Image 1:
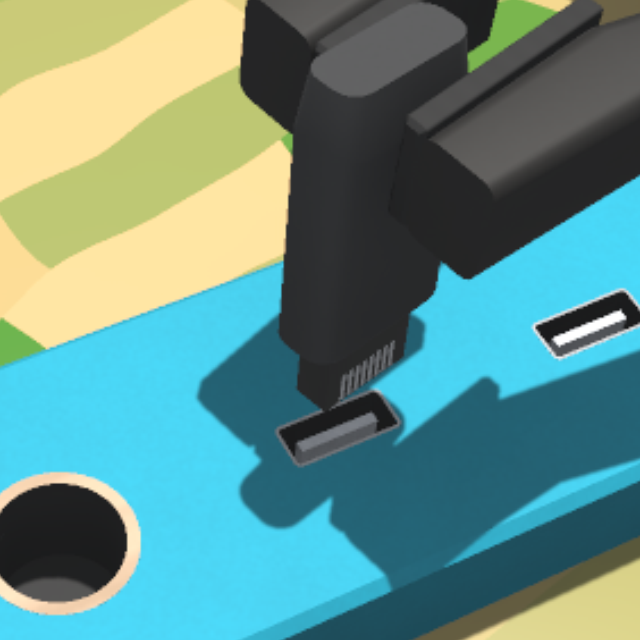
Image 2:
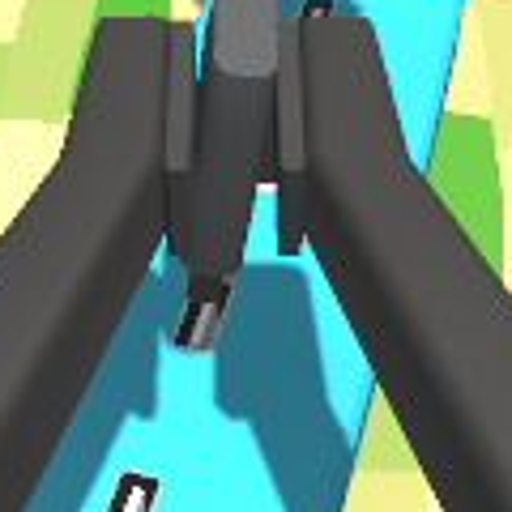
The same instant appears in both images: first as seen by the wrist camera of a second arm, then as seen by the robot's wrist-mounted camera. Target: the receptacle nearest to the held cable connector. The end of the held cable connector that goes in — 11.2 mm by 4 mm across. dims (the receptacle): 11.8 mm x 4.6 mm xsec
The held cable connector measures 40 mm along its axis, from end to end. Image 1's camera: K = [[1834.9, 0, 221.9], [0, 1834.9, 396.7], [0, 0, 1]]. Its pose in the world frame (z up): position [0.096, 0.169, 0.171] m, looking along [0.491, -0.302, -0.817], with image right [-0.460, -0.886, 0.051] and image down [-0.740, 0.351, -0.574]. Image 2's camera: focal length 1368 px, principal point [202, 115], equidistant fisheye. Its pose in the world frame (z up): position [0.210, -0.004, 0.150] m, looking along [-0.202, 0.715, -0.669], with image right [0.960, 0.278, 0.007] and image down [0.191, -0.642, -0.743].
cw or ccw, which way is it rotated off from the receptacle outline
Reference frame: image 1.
ccw
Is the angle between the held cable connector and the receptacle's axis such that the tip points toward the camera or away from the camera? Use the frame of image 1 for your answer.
toward
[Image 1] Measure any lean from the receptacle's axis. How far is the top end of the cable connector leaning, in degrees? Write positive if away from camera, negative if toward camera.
+6°
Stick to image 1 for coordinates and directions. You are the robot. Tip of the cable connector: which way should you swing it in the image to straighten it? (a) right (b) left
b
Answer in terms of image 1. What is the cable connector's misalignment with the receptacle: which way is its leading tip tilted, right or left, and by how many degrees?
Right, 2 degrees
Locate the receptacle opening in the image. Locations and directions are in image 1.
[338, 427]
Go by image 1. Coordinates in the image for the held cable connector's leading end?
[350, 374]
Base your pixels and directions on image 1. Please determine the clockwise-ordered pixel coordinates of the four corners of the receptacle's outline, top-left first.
[277, 430], [376, 390], [398, 423], [298, 465]
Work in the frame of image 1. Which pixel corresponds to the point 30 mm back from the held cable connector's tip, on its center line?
[378, 140]
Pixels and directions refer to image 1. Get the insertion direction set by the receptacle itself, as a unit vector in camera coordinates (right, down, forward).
[-0.05, 0.57, 0.82]
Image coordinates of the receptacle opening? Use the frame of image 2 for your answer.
[203, 313]
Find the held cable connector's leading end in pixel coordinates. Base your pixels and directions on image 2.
[203, 267]
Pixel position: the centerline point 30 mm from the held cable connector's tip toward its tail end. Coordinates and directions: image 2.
[233, 94]
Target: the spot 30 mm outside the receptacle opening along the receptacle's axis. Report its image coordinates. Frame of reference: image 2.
[205, 141]
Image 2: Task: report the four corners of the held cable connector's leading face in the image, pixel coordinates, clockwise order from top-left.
[188, 230], [220, 233], [219, 305], [185, 302]
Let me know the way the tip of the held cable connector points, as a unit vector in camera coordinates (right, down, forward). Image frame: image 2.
[-0.11, 0.69, 0.71]
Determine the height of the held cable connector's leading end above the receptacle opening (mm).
9.2 mm
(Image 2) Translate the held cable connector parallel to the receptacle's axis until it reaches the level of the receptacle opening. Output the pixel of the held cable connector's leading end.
[203, 315]
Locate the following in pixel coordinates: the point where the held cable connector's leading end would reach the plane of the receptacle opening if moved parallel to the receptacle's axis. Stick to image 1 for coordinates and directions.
[340, 426]
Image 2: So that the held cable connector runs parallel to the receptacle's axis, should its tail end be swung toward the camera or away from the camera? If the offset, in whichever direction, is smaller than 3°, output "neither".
away
